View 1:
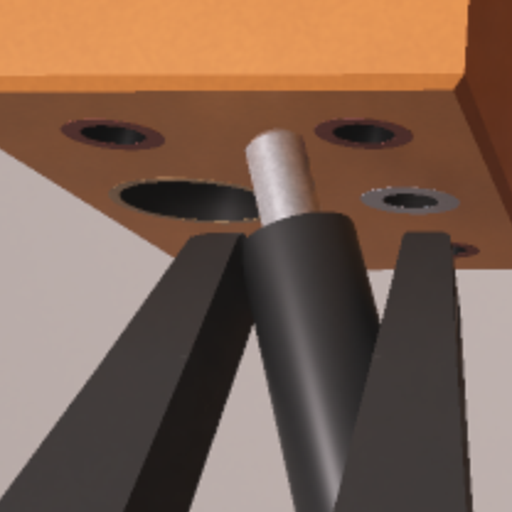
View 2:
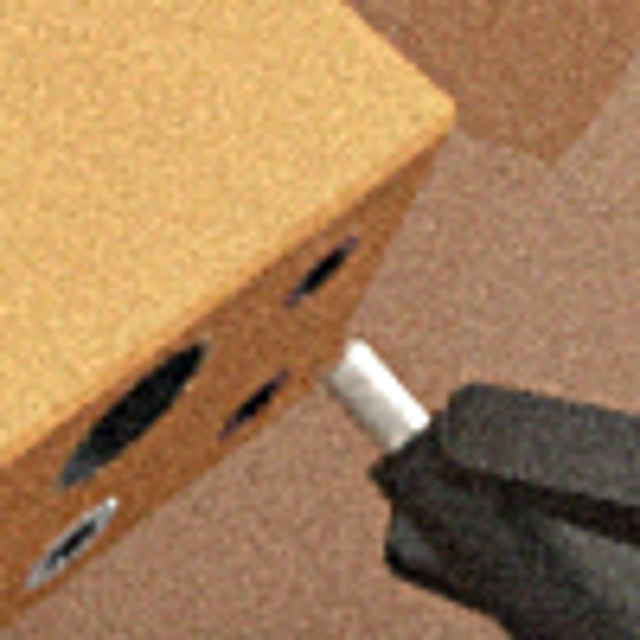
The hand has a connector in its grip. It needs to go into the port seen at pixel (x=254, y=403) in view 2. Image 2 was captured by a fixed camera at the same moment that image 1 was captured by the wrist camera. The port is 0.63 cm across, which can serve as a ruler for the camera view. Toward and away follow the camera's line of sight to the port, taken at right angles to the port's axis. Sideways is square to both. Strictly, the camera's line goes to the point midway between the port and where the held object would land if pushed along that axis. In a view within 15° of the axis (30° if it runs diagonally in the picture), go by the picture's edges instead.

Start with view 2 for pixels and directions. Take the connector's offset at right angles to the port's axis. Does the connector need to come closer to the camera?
No.

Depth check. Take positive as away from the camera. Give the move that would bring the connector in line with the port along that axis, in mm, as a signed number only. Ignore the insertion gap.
+3.3

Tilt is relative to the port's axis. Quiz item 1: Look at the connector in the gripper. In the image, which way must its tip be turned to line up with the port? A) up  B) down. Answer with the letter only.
B

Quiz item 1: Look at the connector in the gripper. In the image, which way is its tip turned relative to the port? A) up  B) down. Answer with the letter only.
A

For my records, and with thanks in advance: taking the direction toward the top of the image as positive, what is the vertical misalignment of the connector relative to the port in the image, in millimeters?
+8.6 mm

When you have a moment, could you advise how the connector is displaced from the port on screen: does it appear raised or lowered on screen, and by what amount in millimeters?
Raised, 8.6 mm

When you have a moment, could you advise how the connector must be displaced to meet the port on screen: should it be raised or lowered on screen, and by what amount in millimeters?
Lowered, 8.6 mm

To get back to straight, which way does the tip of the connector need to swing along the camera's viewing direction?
Away from the camera
